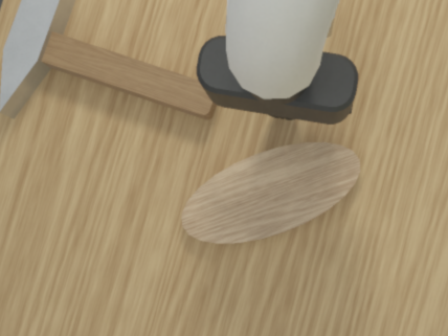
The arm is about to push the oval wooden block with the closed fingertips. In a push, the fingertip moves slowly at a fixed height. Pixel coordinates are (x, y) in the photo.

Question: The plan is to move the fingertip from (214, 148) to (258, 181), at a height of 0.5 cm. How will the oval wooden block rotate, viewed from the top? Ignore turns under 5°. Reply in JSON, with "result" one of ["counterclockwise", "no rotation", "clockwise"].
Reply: {"result": "no rotation"}
